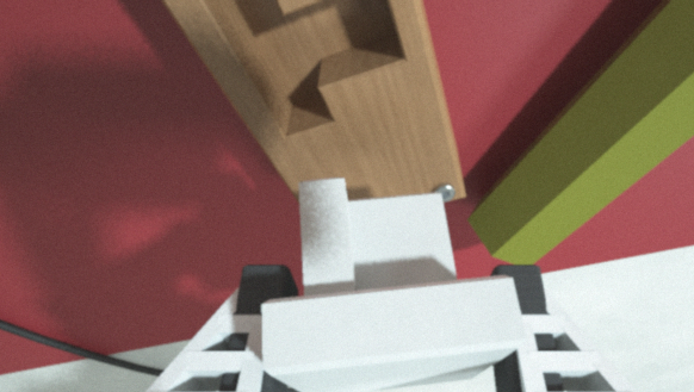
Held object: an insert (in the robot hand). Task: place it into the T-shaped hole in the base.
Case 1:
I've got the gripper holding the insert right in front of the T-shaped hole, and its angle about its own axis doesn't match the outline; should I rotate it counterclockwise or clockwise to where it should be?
Rotate it 17.6° counterclockwise.
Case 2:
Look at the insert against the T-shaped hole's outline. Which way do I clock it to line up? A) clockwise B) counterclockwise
B
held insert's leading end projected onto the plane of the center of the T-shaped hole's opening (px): (374, 152)
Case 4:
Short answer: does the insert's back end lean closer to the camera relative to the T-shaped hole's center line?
no
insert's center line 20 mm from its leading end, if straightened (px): (374, 277)
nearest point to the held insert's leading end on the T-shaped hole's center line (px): (308, 104)
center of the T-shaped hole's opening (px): (317, 50)
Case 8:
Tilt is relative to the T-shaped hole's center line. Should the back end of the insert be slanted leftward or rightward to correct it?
It should be slanted leftward.
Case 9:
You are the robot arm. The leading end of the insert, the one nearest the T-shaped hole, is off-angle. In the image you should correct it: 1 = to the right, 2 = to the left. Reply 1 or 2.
1
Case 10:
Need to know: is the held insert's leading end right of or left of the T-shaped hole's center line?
right
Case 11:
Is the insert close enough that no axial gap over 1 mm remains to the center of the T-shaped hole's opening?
no
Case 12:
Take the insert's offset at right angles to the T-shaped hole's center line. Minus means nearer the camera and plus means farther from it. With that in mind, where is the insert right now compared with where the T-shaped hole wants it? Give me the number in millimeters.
+24.2 mm
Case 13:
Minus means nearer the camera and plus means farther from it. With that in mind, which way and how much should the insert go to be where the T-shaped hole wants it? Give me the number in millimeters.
-24.2 mm
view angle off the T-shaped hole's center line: 26.0°
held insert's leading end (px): (374, 208)
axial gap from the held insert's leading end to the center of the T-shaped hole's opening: 20.5 mm
